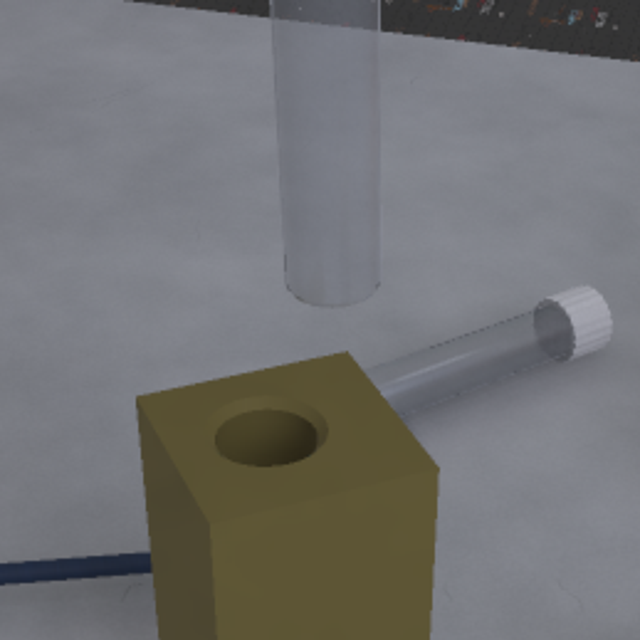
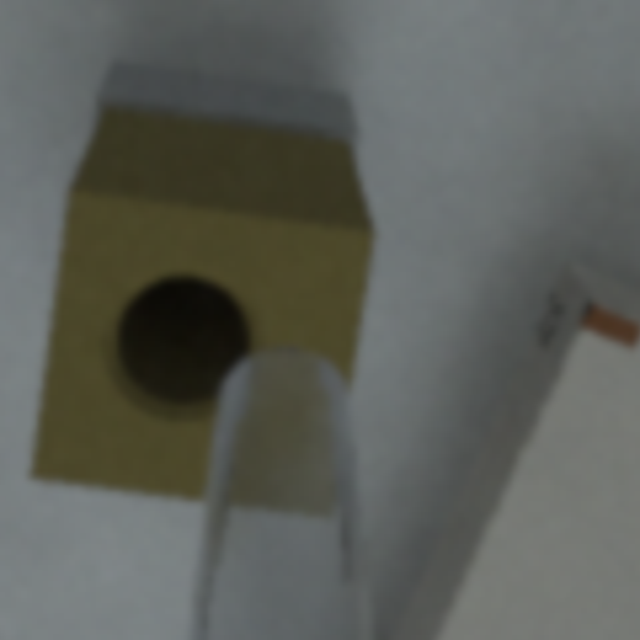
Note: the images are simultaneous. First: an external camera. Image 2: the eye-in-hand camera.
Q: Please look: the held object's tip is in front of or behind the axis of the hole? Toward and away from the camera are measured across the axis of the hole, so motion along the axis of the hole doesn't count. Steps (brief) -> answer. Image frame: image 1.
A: Image 1: tip at (332,285), hole at (266,430)
Image 2: tip at (285,409), hole at (182,344)
Let g be the gap along the axis, d the offset away from image 1's camera, and s the offset to the right in image 1
s ≈ 8.8 mm
In image 1 it looks 18.0 mm out along the axis: 0.82 g + 0.57 d - 0.01 s = 18.0
In image 2 it looks 4.8 mm out along the axis: 0.29 g - 0.88 d + 0.37 s = 4.8
Solving: g = 18.9 mm, d = 4.5 mm
=> Behind

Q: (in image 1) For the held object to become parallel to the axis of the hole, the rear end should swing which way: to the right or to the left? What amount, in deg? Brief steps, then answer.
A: Tip at (332,285)
30 mm back along its center line: (326,52)
If it were straight, that would be at (332,51)
The difference has a component of 6.5 px to the left
At about 8.83 px/mm, that's 6.5 / 8.83 = 0.7 mm
Its rear end leans asin(0.7 / 30) = 1° that way, so its tip points to the right
=> Right, 1°

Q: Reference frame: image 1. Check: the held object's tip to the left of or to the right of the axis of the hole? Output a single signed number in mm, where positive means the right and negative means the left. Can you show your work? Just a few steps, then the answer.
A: Tip at (332,285), hole at (266,430)
Gap along the axis ≈ 18.9 mm
Pushed straight in, it lands at (332,410)
Its miss has a component of 66.7 px to the right
Scale that way ≈ 7.58 px/mm
Offset = 66.7 / 7.58 = 8.8 mm
=> 8.8

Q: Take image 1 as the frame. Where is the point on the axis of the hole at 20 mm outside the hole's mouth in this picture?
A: (262,295)

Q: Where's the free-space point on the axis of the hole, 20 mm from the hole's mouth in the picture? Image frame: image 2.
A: (175,410)

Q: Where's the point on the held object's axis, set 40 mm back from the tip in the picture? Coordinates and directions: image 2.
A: (280,600)

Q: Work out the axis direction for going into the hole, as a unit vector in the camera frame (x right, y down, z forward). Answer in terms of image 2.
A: [-0.01, -0.12, 0.99]

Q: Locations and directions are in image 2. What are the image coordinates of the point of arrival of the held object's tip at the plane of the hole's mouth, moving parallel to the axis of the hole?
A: (281,347)

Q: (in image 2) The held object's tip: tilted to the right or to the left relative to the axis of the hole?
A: Right

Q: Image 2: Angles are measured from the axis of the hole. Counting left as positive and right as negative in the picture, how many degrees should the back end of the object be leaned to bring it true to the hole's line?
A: -2°
